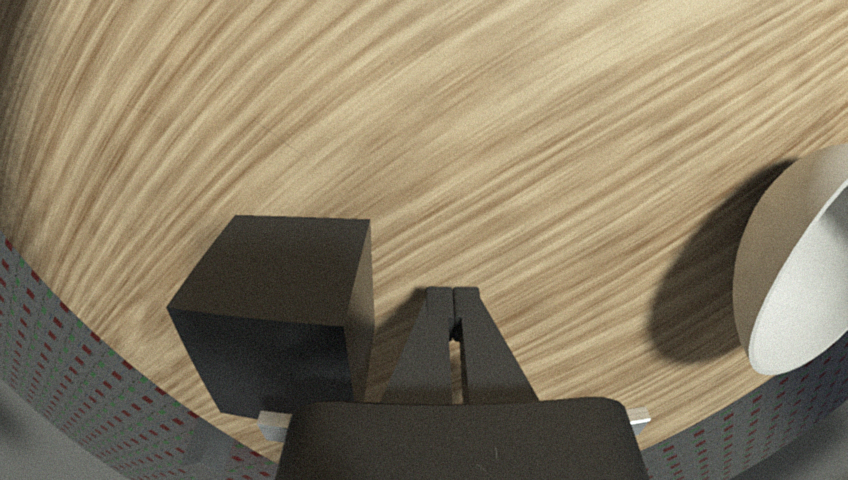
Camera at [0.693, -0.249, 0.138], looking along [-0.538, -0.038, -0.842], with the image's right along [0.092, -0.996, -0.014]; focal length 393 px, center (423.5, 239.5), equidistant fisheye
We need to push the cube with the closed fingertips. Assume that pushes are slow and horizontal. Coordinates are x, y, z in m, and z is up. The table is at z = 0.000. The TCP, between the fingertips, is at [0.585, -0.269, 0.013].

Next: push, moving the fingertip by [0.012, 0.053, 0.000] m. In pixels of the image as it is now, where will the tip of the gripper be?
[325, 265]

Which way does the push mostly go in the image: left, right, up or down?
left

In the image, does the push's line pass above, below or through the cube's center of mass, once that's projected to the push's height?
Above it

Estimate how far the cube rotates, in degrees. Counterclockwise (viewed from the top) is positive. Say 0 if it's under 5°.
13
